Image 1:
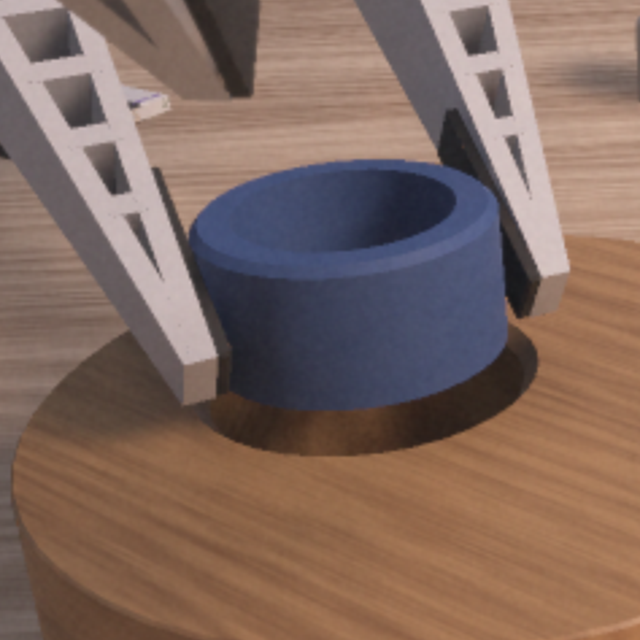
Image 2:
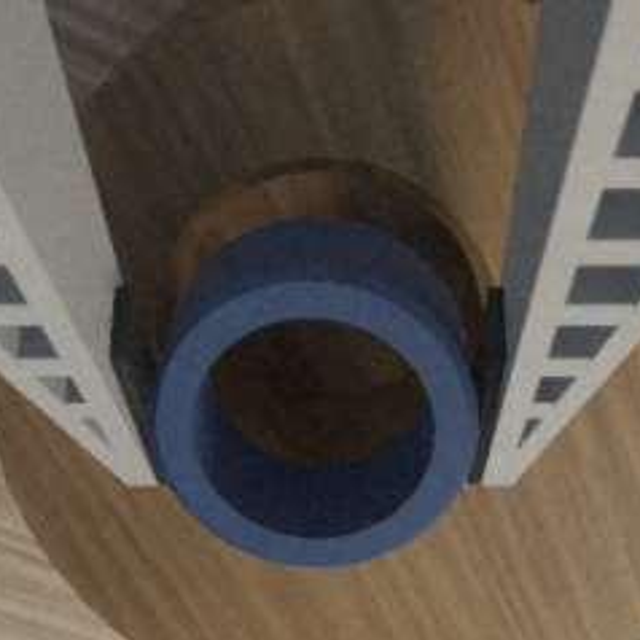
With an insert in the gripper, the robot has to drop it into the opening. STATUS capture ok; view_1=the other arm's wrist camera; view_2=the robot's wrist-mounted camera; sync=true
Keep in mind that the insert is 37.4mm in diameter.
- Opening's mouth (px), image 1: (366, 371)
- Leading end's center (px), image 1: (359, 341)
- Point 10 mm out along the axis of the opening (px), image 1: (358, 300)
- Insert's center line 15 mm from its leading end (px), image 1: (346, 230)
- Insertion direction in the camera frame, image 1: [0.04, 0.90, 0.44]
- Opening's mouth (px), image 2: (327, 339)
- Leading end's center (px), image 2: (319, 369)
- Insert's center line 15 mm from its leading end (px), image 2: (314, 424)
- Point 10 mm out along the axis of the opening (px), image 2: (325, 372)
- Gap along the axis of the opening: 0.0053 m
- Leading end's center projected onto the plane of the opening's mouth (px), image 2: (320, 352)
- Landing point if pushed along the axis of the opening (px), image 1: (364, 378)
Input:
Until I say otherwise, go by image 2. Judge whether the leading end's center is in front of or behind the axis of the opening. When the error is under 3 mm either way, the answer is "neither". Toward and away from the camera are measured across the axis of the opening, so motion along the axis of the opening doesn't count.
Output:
neither
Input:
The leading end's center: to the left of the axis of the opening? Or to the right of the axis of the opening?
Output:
Left
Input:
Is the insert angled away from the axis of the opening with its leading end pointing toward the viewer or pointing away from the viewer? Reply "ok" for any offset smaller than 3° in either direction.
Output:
ok
